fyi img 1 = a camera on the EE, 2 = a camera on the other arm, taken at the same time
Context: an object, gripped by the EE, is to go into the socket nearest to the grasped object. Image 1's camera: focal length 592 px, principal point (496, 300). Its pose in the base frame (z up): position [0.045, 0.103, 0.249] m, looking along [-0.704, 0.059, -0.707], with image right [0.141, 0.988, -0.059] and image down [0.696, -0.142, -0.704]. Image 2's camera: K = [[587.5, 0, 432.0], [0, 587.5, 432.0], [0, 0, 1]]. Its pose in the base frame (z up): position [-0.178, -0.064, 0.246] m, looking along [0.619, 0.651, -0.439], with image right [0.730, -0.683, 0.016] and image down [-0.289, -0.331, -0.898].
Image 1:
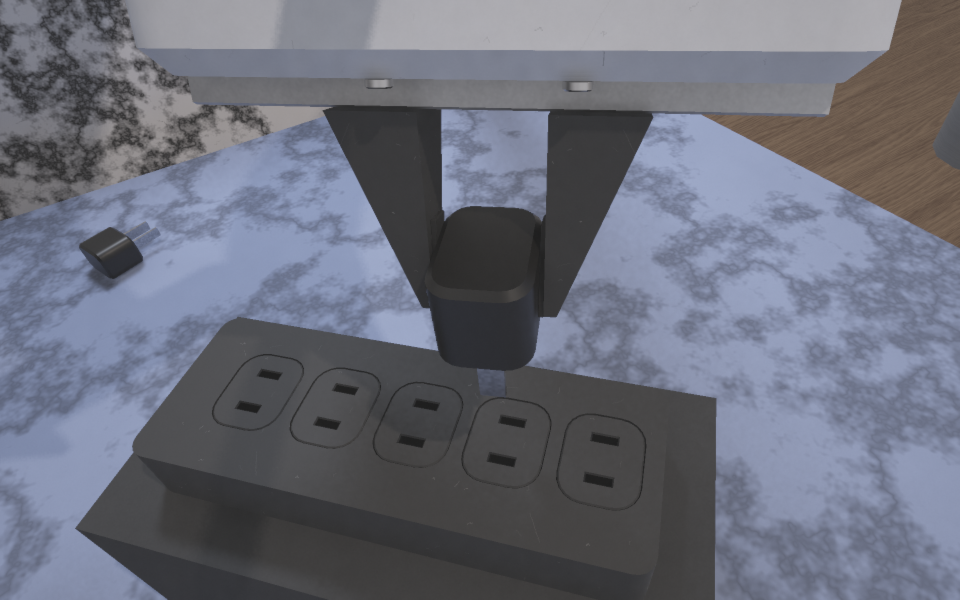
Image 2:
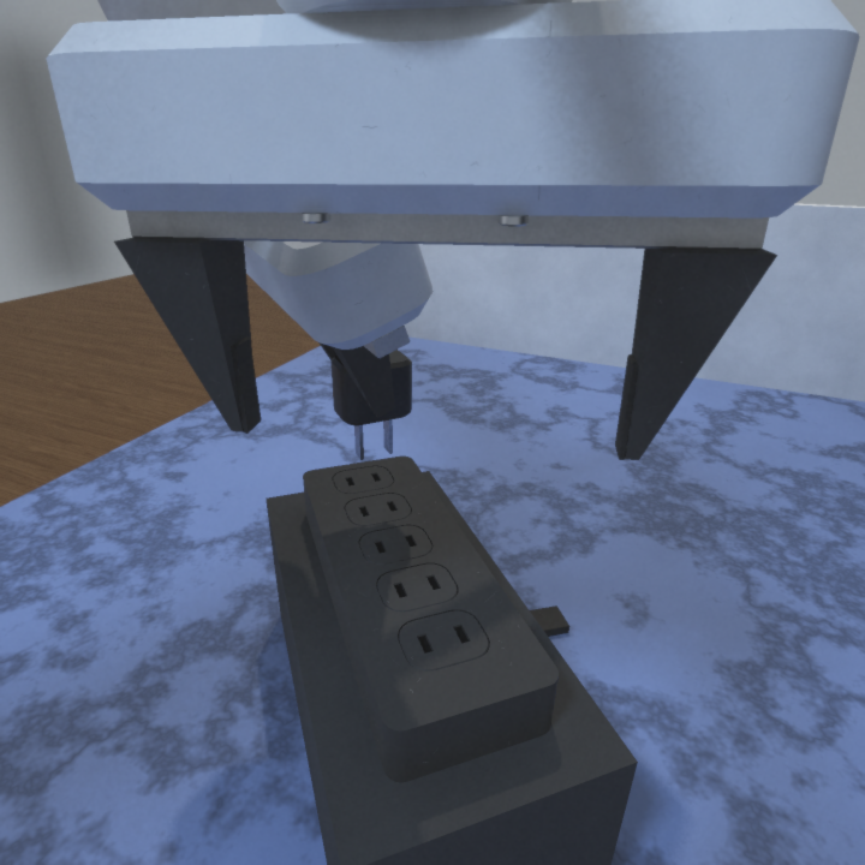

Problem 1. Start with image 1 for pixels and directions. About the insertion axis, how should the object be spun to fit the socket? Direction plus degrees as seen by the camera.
CW 6°
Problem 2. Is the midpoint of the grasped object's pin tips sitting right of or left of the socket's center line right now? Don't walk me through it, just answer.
Left
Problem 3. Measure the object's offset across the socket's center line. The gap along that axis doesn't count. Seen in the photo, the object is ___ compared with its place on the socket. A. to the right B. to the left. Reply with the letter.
B
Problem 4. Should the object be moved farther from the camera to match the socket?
No
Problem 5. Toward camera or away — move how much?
1.7 mm toward the camera.
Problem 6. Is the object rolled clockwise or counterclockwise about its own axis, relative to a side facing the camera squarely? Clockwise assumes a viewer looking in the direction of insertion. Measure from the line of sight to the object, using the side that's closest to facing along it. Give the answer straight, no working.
Clockwise
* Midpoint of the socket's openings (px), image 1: (507, 439)
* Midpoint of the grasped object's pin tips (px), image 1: (497, 374)
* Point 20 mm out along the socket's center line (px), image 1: (503, 398)
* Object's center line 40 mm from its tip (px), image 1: (486, 253)
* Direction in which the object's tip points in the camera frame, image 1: [0.06, 0.70, 0.71]
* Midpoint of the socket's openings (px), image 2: (378, 508)
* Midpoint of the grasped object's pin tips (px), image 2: (374, 454)
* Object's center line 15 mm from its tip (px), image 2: (373, 421)
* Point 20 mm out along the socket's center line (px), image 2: (376, 469)
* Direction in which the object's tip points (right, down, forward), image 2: [-0.02, 0.90, 0.44]
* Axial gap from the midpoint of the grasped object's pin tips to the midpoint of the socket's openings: 28.2 mm
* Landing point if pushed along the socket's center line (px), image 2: (376, 510)
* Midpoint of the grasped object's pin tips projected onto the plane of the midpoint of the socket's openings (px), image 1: (503, 434)
